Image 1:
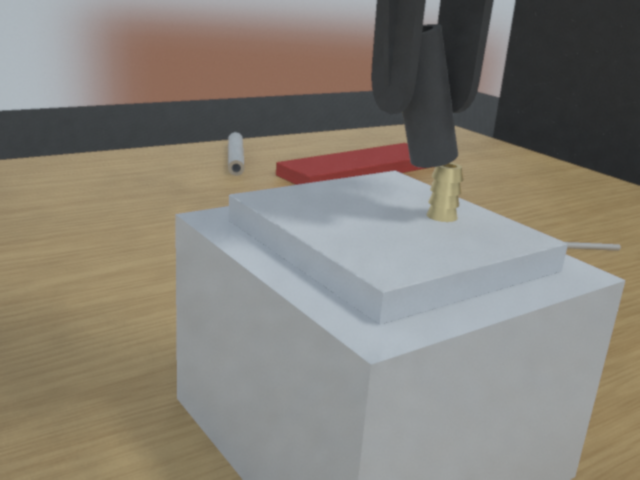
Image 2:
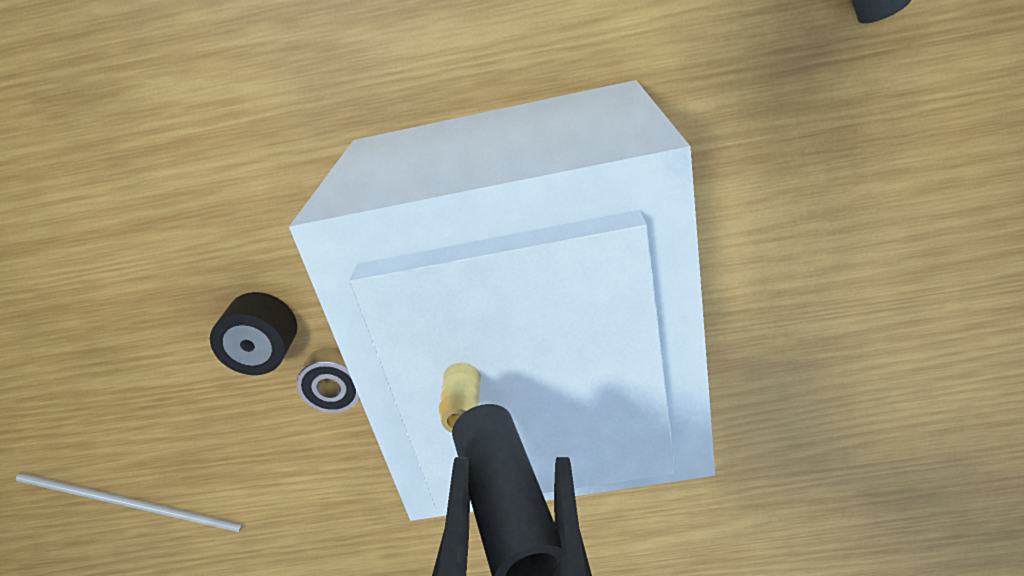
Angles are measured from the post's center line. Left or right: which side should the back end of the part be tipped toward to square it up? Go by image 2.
Left
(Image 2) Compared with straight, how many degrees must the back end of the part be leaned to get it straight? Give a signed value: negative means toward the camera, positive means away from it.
-2°
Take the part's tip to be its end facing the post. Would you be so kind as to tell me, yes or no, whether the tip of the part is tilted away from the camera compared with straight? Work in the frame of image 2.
No
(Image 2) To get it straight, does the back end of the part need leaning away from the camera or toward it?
Toward the camera
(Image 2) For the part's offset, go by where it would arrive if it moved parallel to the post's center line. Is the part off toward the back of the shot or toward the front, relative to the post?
Toward the front
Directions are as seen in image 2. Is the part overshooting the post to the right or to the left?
right
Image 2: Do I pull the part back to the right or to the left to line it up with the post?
left
